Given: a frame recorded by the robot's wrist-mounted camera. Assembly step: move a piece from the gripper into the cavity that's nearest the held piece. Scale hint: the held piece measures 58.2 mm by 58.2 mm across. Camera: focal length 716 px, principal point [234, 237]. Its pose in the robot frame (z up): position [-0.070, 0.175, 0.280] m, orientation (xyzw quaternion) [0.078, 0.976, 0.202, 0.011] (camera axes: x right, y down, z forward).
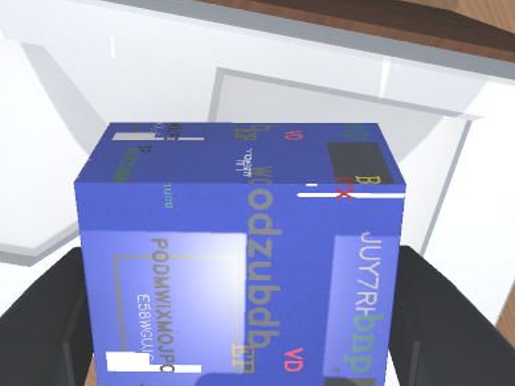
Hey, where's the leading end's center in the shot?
[243, 240]
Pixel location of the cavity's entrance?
[320, 214]
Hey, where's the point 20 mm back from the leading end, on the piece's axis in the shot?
[241, 283]
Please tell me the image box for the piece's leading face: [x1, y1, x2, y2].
[110, 122, 377, 343]
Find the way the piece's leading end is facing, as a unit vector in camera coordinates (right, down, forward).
[0.03, -0.45, 0.89]
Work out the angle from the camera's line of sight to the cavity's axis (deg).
27
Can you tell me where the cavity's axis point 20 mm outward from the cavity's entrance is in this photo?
[328, 253]
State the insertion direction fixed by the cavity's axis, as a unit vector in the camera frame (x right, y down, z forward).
[0.01, -0.47, 0.88]
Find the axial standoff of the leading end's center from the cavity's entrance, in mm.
13.0
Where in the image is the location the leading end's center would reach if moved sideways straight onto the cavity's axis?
[325, 238]
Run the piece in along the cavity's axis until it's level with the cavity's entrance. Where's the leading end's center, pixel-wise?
[243, 216]
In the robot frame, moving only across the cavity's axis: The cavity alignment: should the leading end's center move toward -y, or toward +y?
+y
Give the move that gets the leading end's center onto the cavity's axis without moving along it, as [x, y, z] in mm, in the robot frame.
[-19.2, 2.5, 0.4]
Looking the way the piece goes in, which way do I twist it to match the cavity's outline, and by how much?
Clockwise, 11°
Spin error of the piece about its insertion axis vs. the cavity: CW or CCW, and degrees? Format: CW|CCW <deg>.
CCW 11
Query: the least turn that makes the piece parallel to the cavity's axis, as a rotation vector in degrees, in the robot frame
[-2, -1, 0]
